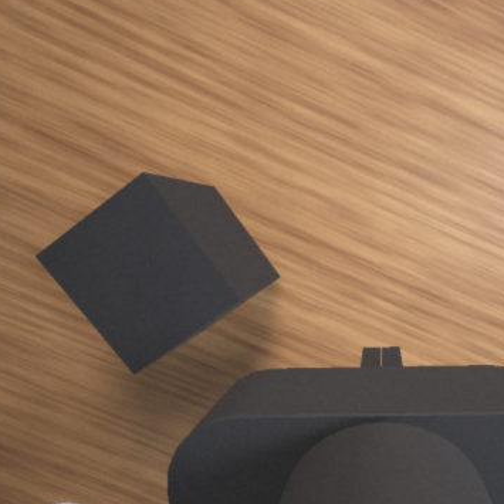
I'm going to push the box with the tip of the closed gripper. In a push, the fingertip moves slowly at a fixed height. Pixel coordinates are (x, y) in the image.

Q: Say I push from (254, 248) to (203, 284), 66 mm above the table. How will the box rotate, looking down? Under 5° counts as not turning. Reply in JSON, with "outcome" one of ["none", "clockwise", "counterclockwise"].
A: {"outcome": "clockwise"}

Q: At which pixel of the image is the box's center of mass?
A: (179, 268)

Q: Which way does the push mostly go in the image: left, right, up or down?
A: left
